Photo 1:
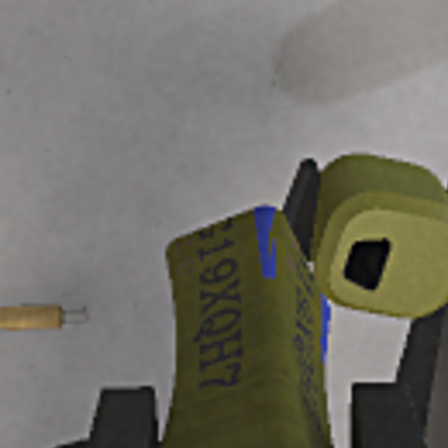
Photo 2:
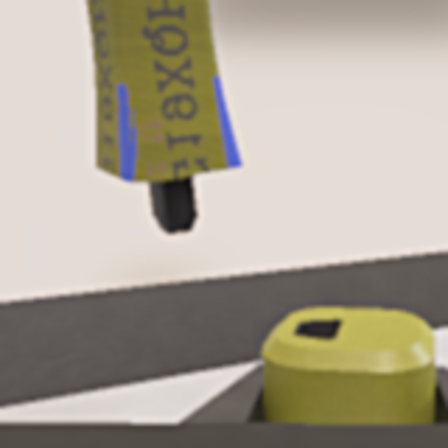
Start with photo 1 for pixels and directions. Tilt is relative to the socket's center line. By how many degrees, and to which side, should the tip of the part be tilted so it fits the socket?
4° to the left
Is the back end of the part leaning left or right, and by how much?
Left, 4°
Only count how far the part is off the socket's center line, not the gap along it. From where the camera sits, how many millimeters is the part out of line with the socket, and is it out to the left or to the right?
16.1 mm, to the left
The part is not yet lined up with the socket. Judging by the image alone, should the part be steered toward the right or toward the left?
Toward the right
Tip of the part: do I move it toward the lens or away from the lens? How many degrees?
Away from the lens, 2°
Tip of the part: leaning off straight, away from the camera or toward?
Toward
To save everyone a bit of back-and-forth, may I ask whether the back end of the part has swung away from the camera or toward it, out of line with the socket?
Away
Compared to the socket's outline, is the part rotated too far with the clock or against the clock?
against
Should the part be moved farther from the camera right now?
Yes
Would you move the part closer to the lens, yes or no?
No
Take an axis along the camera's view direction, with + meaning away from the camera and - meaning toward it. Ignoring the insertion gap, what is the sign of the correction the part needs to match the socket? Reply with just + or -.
+
